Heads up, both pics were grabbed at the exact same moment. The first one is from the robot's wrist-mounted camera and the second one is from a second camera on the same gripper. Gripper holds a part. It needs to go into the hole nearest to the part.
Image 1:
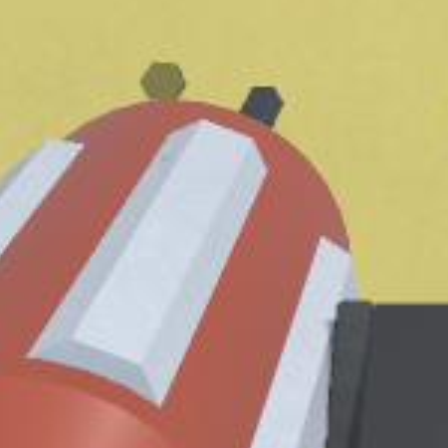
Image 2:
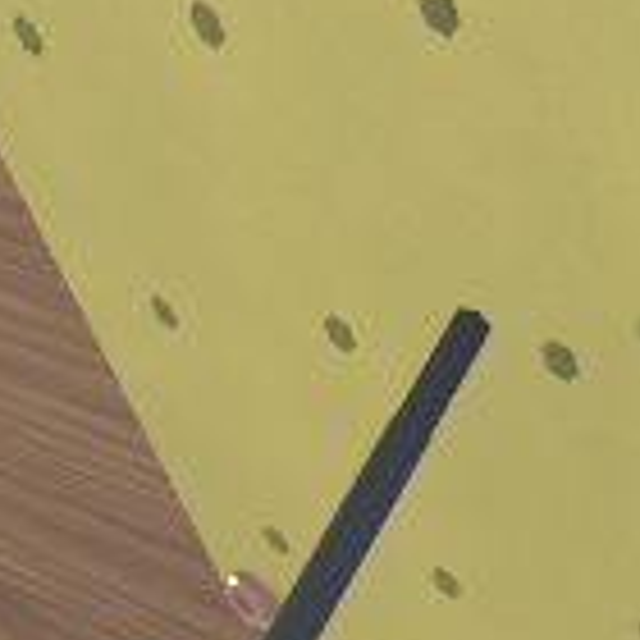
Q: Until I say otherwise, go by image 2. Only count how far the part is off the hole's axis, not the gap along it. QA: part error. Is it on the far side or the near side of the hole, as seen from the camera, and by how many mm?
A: Near side, 3.8 mm
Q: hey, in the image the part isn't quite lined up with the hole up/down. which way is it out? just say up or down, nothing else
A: up
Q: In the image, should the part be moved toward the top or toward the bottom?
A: Bottom
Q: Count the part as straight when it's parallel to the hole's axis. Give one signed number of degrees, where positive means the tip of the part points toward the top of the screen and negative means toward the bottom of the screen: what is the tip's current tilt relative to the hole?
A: 16.7
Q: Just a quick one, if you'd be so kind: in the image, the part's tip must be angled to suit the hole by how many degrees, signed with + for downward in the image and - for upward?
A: +16.7°
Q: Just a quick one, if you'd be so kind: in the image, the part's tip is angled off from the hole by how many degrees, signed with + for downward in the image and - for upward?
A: -16.7°
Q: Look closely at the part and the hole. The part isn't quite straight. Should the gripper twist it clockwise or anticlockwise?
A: clockwise
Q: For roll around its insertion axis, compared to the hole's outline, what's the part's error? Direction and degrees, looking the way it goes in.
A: Counterclockwise 7.8°
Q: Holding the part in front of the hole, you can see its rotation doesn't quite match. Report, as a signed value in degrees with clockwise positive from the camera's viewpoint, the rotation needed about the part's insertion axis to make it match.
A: +7.8 degrees
